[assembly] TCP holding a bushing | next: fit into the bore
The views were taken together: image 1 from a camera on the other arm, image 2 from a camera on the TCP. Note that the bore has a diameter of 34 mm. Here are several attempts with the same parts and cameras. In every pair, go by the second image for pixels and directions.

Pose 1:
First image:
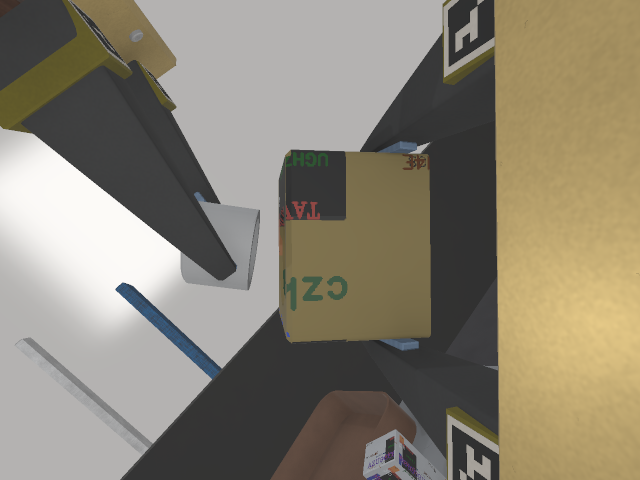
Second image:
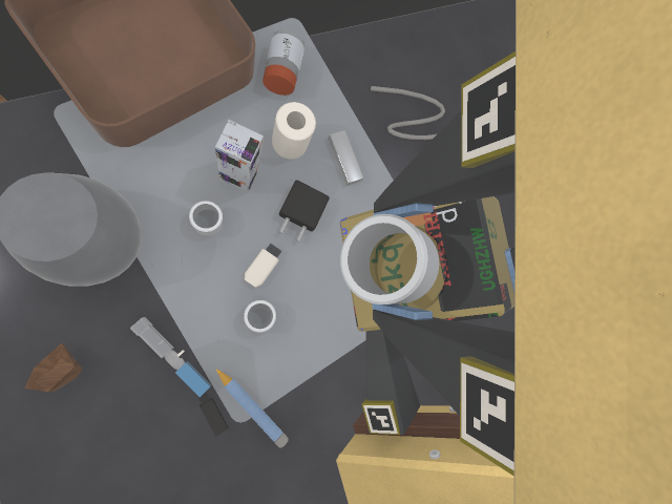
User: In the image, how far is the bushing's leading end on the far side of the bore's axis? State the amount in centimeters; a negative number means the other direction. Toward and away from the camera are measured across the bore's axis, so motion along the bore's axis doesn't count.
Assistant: -0.23
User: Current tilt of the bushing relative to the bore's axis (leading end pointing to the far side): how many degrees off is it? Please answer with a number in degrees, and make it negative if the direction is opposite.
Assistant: 7.6
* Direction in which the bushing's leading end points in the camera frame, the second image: [0.41, 0.10, 0.91]
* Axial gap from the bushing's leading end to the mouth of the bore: 1.02 cm

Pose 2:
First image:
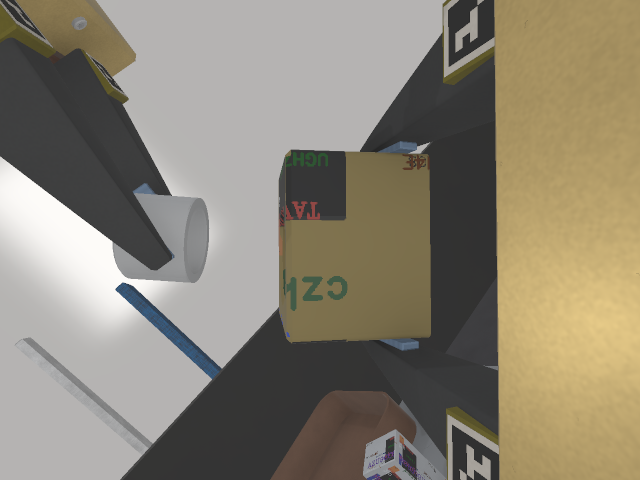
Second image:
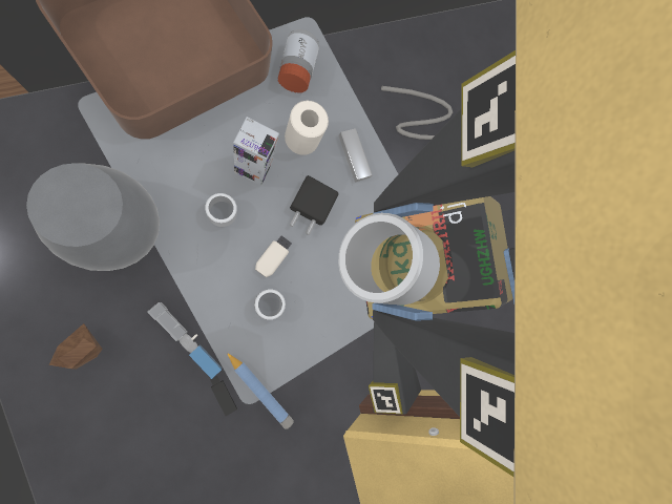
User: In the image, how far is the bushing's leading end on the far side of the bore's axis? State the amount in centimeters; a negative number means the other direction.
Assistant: -0.64
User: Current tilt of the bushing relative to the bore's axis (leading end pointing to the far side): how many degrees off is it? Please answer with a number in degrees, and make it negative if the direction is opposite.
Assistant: 3.5
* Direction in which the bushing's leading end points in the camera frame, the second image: [0.47, 0.14, 0.87]
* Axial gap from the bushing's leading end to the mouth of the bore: 2.97 cm

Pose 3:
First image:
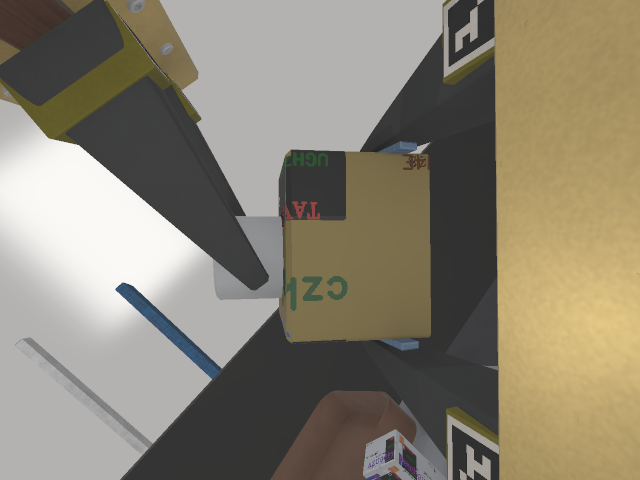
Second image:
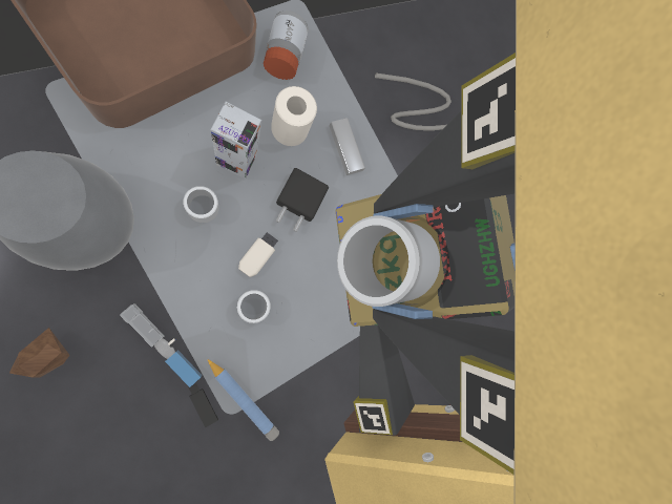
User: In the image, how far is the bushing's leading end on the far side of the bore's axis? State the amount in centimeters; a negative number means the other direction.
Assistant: 0.00
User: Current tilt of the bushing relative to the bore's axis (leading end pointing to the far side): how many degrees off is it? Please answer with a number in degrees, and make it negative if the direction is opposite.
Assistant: 0.0
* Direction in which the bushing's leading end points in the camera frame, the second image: [0.53, 0.01, 0.85]
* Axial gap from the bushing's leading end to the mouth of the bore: 0.05 cm

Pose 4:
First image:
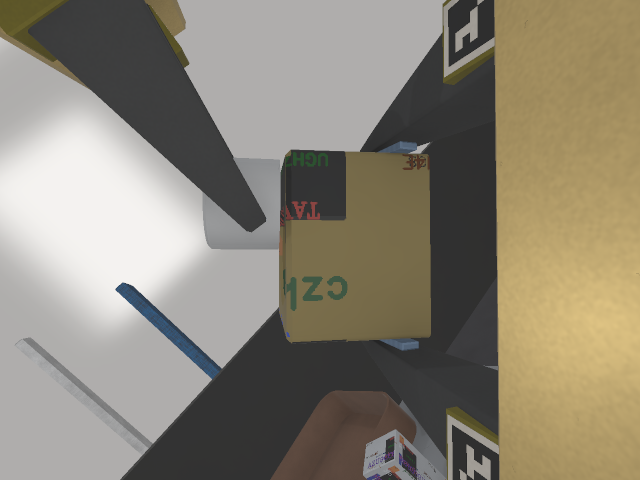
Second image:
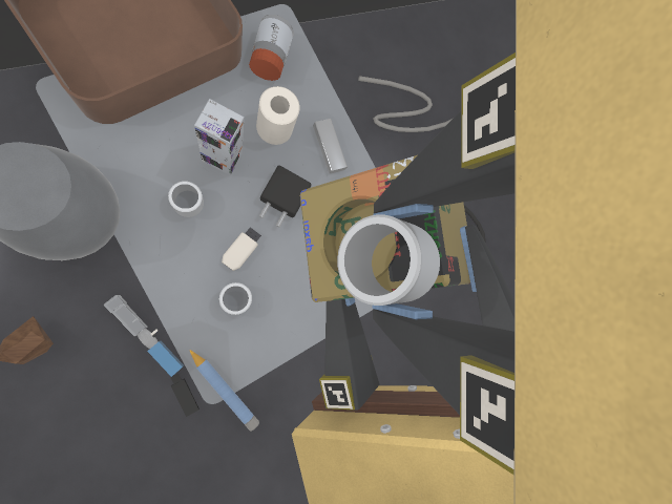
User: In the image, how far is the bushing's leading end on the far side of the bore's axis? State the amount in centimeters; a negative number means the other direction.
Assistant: -2.03
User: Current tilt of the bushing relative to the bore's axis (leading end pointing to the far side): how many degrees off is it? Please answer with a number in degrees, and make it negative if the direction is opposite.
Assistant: 0.6
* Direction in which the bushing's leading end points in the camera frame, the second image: [0.51, 0.05, 0.86]
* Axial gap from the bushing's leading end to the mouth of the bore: 0.17 cm

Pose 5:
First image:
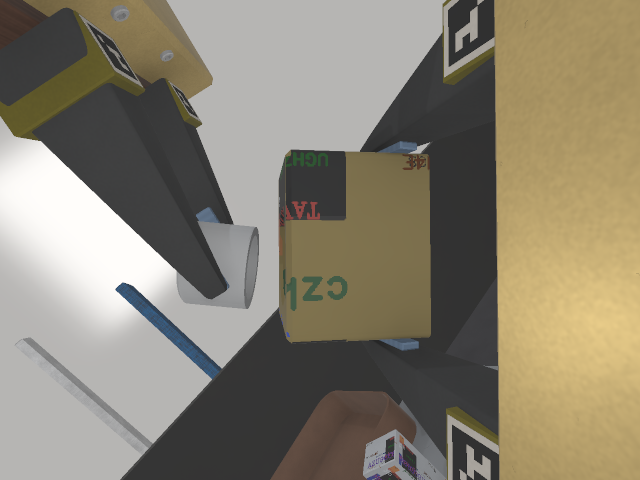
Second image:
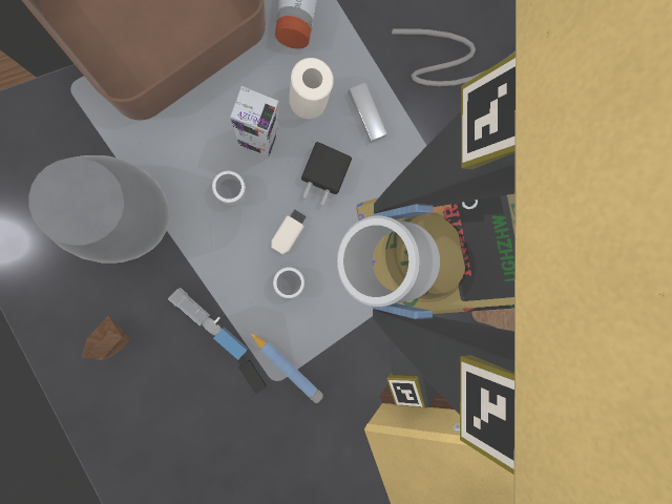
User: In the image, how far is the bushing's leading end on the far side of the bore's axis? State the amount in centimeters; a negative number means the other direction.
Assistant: 0.37
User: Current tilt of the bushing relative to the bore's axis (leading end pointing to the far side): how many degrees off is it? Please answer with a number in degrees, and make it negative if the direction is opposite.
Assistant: 7.0
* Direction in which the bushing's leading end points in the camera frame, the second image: [0.53, 0.01, 0.85]
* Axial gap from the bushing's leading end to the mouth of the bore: 1.09 cm
